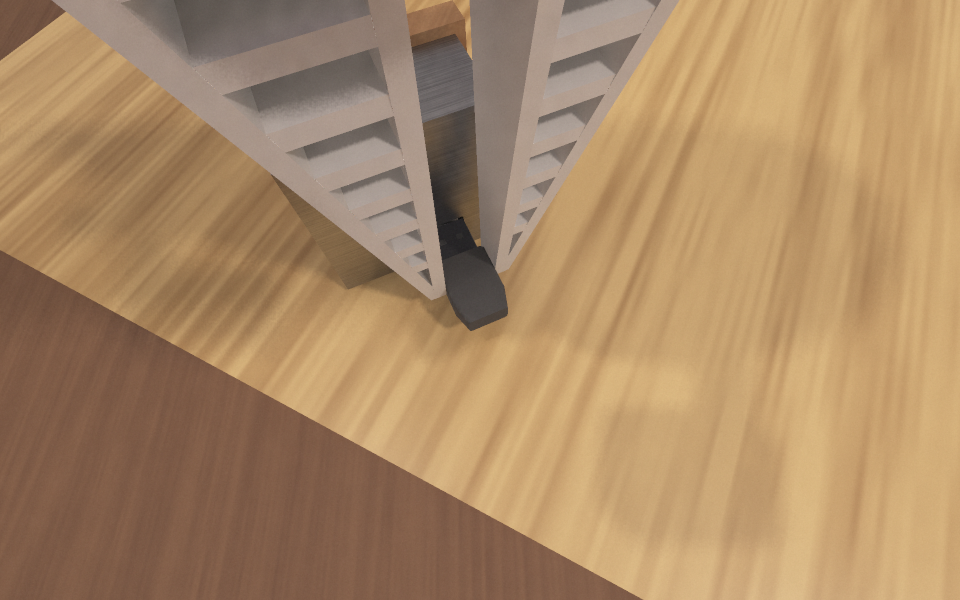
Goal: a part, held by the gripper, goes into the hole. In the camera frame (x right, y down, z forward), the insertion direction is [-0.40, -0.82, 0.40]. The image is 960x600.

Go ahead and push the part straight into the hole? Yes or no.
Yes. It's lined up and straight, so push it straight in.

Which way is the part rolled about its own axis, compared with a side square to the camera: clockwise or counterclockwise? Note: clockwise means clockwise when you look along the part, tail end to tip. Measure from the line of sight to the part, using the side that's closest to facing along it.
clockwise

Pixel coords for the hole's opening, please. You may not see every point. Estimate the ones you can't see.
(444,228)

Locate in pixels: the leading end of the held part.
(444,228)

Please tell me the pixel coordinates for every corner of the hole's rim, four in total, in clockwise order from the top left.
(423,231), (463,215), (464,226), (425,240)

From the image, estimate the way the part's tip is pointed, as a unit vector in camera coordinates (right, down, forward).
[-0.40, -0.83, 0.40]

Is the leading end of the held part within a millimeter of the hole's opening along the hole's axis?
yes

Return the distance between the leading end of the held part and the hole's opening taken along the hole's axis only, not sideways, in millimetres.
0.2

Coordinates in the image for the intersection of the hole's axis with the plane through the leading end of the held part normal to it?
(444,228)

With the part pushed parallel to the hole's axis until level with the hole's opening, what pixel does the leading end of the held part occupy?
(444,228)

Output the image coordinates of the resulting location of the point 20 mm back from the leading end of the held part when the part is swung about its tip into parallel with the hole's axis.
(471,282)
